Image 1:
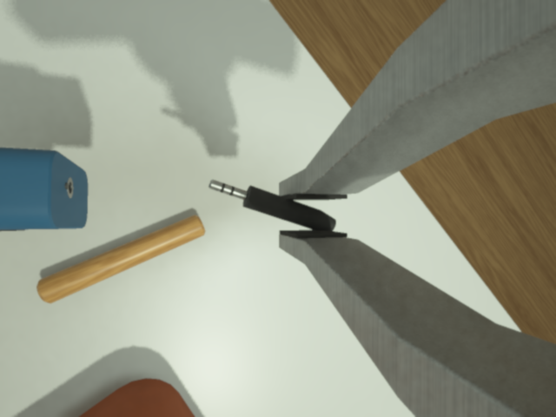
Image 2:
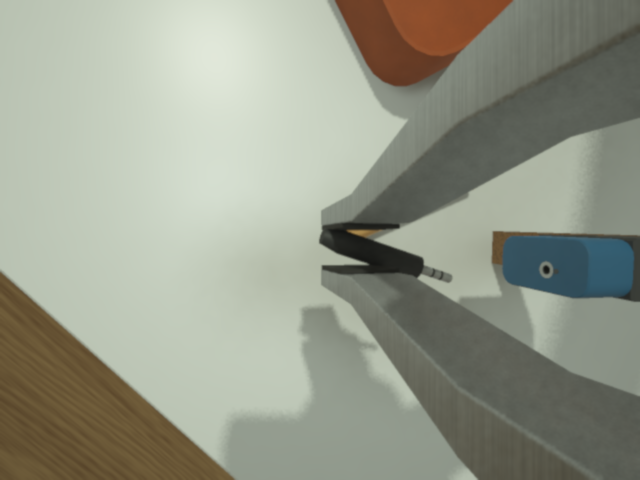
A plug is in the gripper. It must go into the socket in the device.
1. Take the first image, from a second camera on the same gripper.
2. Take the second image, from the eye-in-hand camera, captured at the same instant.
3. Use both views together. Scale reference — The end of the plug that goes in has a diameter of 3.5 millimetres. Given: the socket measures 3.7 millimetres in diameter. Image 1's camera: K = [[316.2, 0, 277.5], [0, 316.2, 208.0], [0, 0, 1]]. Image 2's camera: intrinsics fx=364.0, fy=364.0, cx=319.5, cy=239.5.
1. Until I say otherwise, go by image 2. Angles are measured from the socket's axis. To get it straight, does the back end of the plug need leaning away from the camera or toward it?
Away from the camera

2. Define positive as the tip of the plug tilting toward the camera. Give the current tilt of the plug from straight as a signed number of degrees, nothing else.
-4

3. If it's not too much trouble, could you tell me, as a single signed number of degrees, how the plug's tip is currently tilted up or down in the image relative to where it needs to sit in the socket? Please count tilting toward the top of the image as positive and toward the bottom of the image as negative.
-17°

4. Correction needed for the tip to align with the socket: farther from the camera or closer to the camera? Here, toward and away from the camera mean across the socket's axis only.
farther
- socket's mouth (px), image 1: [70, 187]
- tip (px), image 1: [209, 183]
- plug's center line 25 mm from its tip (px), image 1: [274, 205]
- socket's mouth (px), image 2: [546, 269]
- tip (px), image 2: [450, 278]
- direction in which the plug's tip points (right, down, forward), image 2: [0.92, 0.31, 0.24]
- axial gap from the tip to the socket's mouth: 0.0425 m
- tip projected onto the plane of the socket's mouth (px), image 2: [548, 277]
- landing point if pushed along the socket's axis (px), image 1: [69, 178]
